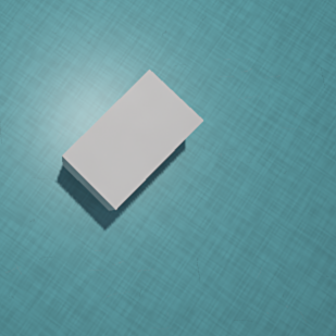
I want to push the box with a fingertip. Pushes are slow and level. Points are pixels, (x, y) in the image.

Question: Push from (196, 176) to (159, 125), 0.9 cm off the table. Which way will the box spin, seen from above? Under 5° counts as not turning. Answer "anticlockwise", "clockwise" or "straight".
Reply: anticlockwise

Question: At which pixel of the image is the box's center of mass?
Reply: (127, 144)

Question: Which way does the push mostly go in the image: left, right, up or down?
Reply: up
